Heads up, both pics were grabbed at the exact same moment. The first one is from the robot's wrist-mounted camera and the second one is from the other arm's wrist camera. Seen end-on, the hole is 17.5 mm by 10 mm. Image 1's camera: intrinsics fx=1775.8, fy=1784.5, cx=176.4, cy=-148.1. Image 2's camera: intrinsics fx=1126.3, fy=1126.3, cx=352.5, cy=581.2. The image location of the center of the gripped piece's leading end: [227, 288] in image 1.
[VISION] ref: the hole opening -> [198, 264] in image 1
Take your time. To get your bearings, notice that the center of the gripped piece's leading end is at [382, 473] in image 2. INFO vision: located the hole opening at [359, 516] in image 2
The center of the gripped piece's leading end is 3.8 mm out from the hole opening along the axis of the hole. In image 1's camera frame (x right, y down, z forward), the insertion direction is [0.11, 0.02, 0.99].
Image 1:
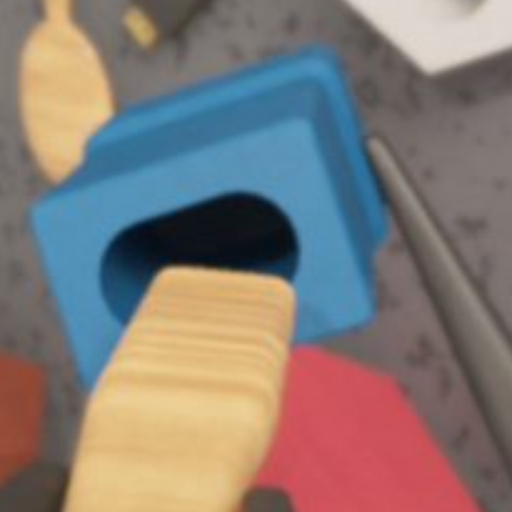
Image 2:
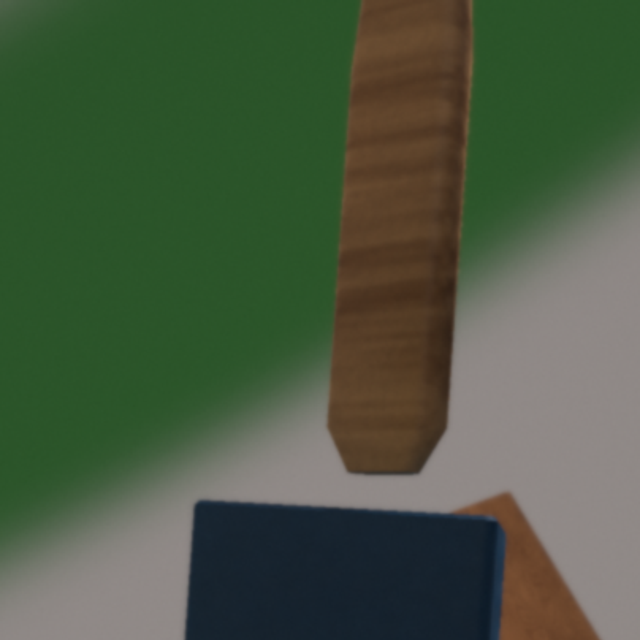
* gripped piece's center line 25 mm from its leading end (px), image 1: [198, 368]
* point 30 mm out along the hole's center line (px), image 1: [157, 355]
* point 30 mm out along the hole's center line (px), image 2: [382, 184]
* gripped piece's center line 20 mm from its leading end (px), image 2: [398, 246]
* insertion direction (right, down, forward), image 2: [-0.07, 1.00, -0.01]
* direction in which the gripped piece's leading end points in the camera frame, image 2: [-0.07, 1.00, -0.01]
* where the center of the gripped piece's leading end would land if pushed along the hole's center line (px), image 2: [379, 515]
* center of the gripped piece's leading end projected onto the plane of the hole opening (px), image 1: [230, 278]
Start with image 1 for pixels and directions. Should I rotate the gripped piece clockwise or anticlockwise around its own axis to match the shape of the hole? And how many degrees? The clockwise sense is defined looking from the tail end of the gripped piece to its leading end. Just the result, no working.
23° anticlockwise
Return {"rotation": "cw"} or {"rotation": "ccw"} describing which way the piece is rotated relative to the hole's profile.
{"rotation": "cw"}
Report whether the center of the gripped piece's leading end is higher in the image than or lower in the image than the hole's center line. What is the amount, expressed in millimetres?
1.1 mm lower
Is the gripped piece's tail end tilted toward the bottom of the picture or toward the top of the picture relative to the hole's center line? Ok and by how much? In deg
0°
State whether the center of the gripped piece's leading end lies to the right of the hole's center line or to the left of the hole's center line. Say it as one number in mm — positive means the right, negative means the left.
2.7
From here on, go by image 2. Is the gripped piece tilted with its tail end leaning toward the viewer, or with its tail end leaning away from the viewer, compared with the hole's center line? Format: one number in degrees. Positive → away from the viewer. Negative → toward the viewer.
0
